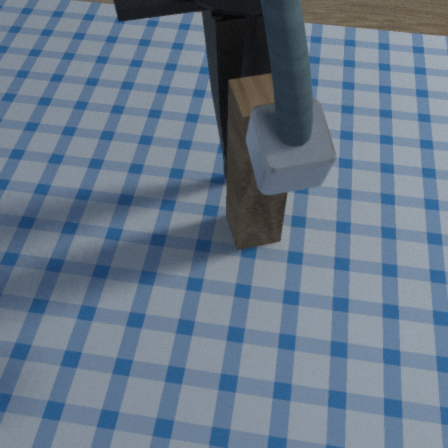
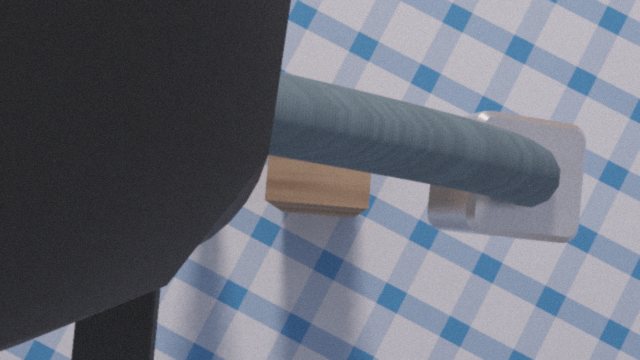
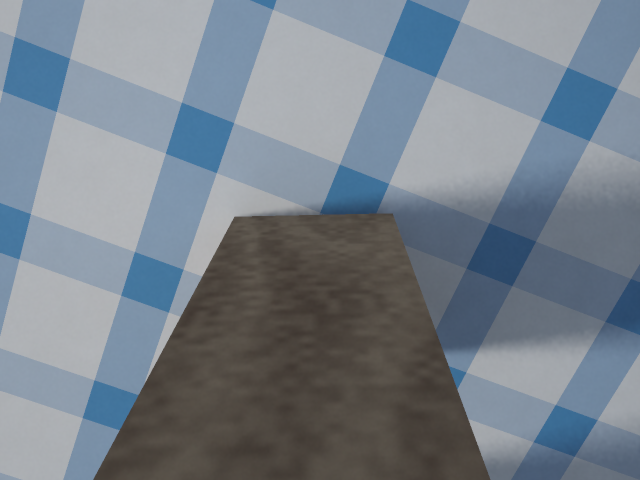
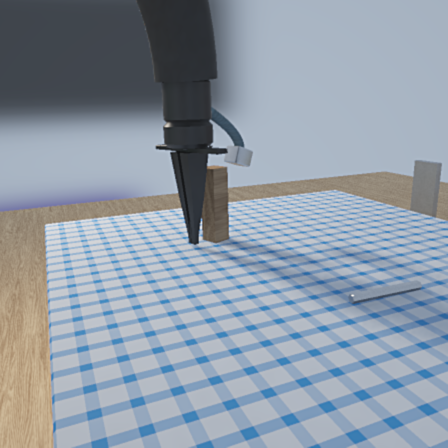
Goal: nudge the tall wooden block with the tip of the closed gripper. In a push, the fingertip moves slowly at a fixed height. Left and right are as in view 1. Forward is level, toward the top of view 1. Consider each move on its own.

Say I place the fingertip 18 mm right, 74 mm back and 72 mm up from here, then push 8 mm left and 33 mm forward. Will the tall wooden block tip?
Yes.

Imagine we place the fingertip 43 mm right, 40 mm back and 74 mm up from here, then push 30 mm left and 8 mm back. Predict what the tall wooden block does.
It starts to tip over.

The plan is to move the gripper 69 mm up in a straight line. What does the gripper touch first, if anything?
Nothing

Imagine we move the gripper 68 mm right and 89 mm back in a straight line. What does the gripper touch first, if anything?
The tall wooden block

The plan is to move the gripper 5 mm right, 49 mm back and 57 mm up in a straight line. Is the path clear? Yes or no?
No

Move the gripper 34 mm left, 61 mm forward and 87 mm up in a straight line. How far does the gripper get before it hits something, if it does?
All the way

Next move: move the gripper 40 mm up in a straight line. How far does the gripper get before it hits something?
All the way
